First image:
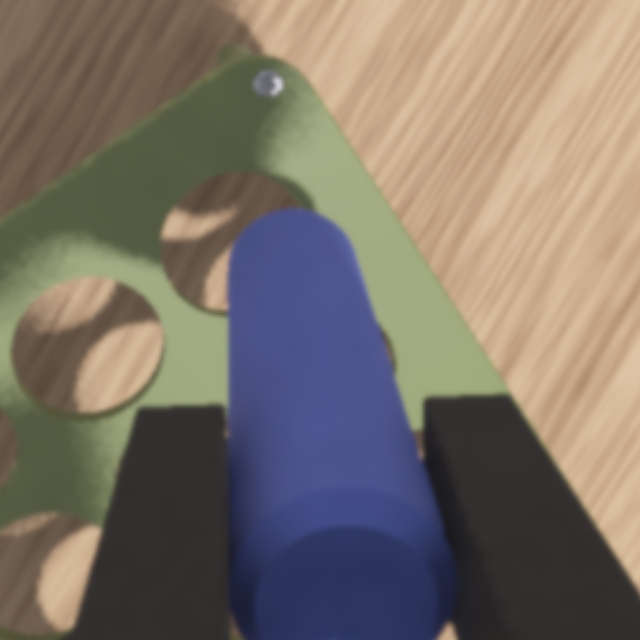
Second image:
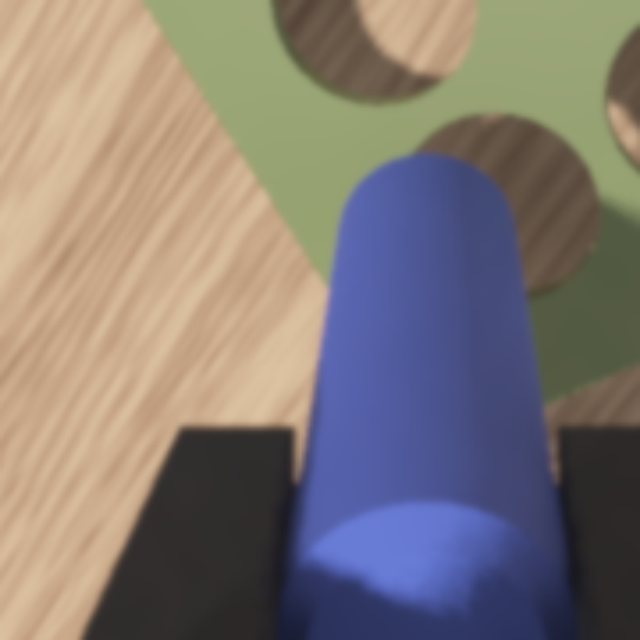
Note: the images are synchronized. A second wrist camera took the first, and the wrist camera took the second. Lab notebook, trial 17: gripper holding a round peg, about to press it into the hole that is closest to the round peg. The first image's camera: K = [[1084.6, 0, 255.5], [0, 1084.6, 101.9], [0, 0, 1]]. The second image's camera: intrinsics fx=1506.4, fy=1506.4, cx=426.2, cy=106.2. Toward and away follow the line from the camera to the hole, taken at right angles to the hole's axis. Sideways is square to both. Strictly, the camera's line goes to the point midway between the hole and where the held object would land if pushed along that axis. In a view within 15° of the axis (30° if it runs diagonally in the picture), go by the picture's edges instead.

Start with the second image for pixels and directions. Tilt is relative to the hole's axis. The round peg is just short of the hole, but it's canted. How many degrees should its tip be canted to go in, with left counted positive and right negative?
-9°
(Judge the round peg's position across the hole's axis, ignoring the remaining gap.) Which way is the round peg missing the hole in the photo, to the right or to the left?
It's missing it to the left.
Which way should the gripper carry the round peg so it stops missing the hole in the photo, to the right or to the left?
It should carry it to the right.
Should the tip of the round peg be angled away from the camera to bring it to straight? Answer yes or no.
no
